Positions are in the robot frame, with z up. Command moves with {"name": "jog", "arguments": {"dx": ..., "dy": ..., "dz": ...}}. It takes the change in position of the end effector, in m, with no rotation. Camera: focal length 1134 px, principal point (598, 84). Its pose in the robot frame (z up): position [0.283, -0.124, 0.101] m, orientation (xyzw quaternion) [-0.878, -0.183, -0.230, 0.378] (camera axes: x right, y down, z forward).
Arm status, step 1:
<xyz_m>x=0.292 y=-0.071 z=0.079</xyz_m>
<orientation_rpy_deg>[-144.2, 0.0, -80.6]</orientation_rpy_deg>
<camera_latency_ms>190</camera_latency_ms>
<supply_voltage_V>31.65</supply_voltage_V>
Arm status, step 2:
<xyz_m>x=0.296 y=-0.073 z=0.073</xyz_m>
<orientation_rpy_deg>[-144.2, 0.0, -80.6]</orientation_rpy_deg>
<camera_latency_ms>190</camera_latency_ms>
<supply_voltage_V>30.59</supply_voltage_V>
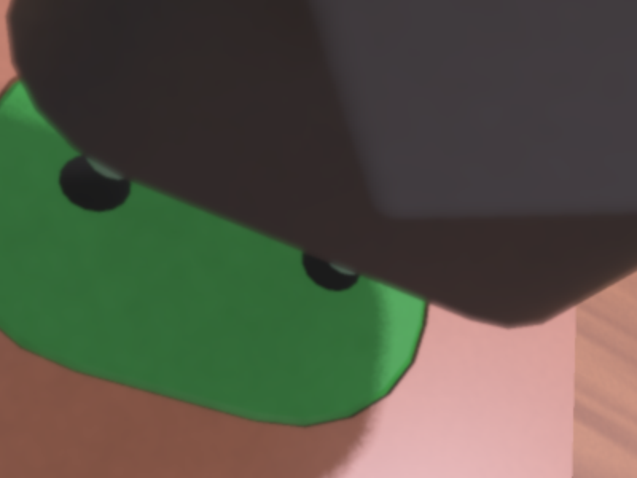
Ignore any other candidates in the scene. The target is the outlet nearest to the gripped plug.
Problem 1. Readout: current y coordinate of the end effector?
-0.073
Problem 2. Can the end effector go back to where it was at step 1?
{"name": "jog", "arguments": {"dx": -0.004, "dy": 0.002, "dz": 0.006}}
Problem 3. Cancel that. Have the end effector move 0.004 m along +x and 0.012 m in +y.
{"name": "jog", "arguments": {"dx": 0.004, "dy": 0.012, "dz": 0.000}}
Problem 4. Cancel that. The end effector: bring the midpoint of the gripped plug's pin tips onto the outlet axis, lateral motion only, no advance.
{"name": "jog", "arguments": {"dx": 0.000, "dy": 0.000, "dz": 0.000}}
